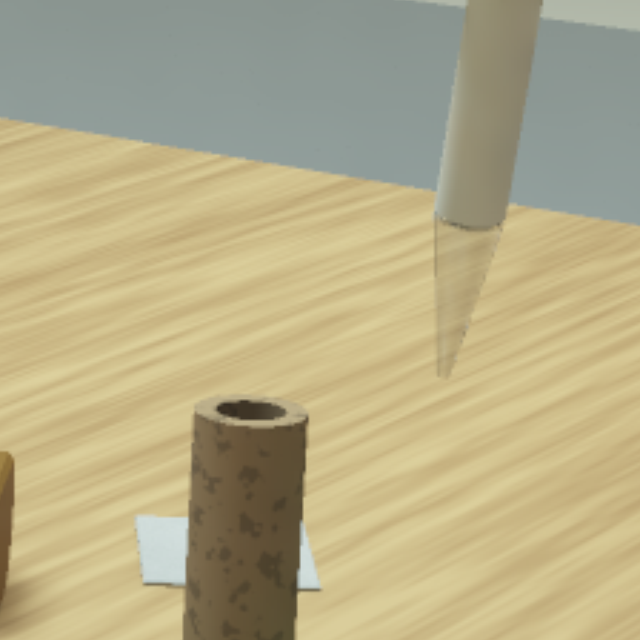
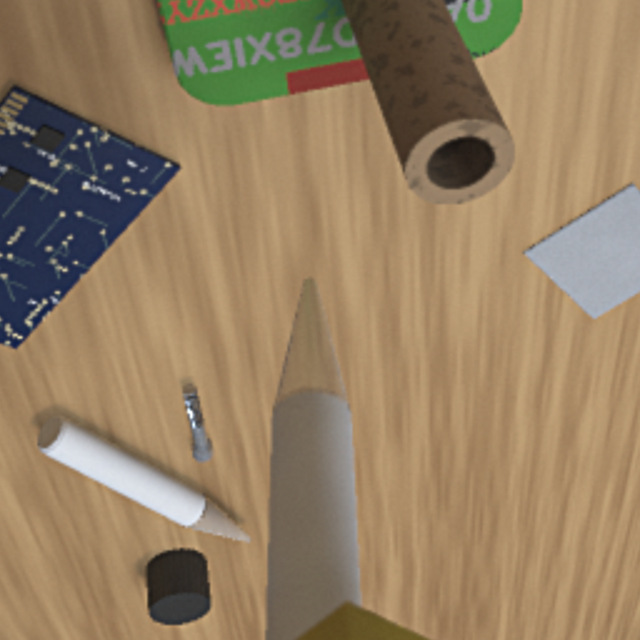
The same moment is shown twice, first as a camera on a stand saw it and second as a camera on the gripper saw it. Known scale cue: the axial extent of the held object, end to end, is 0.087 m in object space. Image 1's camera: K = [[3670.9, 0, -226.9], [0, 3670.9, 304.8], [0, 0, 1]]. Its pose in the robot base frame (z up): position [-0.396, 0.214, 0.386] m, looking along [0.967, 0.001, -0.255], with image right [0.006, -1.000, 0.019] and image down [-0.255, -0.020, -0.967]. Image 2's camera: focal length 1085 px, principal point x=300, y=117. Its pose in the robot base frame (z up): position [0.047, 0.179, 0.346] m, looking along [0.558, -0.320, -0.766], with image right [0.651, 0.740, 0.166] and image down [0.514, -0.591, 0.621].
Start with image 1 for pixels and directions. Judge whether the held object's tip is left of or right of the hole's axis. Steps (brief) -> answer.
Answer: Tip at x=443, y=375, hole at x=251, y=410
Gap along the axis ≈ 8.1 mm
Pushed straight in, it lands at x=439, y=424
Its miss has a component of 189.1 px right
Scale that way ≈ 6.4 px/mm
Offset = 189.1 / 6.4 = 29.5 mm
Final answer: right
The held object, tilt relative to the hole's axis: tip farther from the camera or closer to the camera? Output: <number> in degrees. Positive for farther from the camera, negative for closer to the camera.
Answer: +11
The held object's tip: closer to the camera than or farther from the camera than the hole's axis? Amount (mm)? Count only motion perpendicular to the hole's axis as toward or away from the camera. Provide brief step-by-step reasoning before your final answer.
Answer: Image 1: tip at x=443, y=375, hole at x=251, y=410
Image 2: tip at x=310, y=283, hole at x=460, y=163
Let g be the gap along the axis, d the offset away from image 1's camera, and s the offset to the right in image 1
s ≈ 29.6 mm
In image 1 it looks 7.2 mm out along the axis: 0.96 g + 0.28 d - 0.01 s = 7.2
In image 2 it looks 8.5 mm out along the axis: 0.71 g + 0.7 d + 0.12 s = 8.5
Solving: g = 8.2 mm, d = -1.2 mm
Final answer: closer, 1.2 mm
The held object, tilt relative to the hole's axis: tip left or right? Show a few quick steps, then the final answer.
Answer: Tip at x=443, y=375
50 mm back along its center line: x=491, y=81
If it were straight, that would be at x=464, y=62
The difference has a component of 26.7 px right
At about 6.68 px/mm, that's 26.7 / 6.68 = 4.0 mm
Its tail end leans asin(4.0 / 50) = 5° that way, so its tip points left
Final answer: left
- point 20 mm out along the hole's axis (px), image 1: x=257, y=288
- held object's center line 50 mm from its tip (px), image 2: x=313, y=559
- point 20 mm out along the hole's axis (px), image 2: x=499, y=253
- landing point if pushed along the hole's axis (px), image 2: x=301, y=246
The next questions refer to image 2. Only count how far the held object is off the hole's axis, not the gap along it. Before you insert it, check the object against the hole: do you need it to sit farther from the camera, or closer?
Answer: Closer
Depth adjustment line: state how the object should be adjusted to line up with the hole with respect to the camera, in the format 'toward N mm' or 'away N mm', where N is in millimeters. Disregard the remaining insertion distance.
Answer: toward 7.3 mm
